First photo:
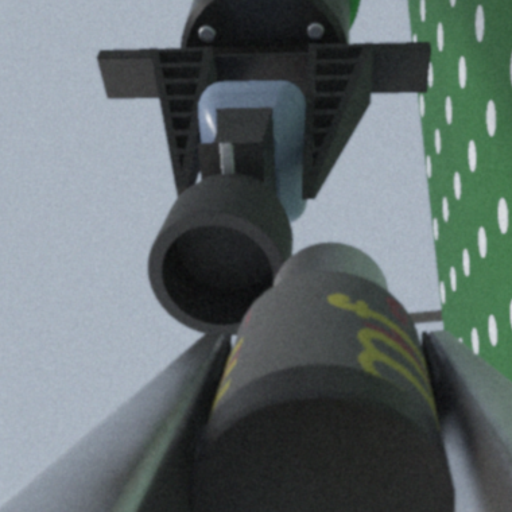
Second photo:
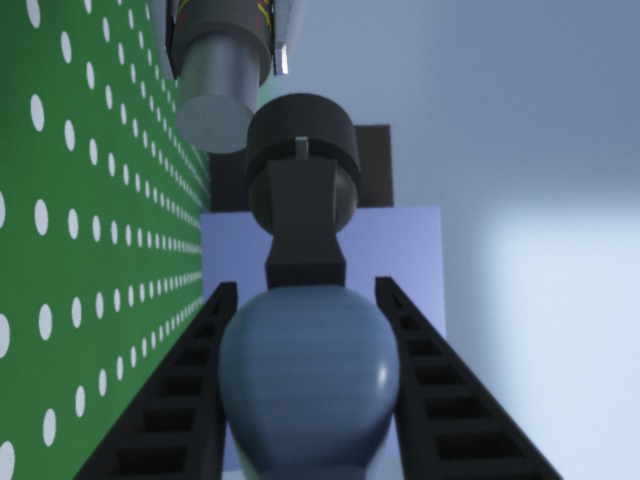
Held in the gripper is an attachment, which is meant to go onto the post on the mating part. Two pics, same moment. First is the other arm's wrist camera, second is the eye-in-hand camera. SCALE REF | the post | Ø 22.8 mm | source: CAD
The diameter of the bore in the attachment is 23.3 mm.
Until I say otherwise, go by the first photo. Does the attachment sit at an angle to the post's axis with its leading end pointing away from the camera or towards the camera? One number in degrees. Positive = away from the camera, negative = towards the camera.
+8
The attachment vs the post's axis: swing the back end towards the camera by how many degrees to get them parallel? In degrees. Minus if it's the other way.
-8
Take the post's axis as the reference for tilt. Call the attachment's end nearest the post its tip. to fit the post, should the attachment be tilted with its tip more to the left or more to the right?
left
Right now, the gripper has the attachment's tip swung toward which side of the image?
Right
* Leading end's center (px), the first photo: (217, 277)
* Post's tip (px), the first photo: (330, 298)
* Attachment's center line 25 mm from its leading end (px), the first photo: (232, 227)
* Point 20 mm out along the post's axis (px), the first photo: (332, 265)
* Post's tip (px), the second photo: (217, 125)
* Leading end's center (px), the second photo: (301, 138)
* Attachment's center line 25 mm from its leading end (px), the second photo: (303, 203)
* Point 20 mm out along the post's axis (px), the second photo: (213, 181)
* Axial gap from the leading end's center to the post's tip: 7 mm
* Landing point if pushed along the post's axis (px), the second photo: (300, 119)
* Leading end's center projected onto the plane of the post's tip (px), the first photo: (211, 289)
